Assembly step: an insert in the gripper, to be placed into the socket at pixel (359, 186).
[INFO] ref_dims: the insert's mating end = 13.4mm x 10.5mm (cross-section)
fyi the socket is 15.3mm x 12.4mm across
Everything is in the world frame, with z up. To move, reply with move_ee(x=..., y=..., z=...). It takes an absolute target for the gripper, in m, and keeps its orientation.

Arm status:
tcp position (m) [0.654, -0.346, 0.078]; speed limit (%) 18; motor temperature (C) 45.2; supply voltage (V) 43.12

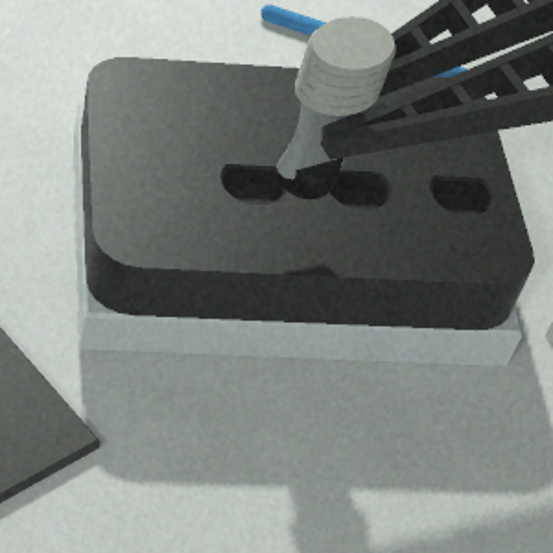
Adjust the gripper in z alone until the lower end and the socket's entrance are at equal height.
move_ee(x=0.654, y=-0.346, z=0.063)
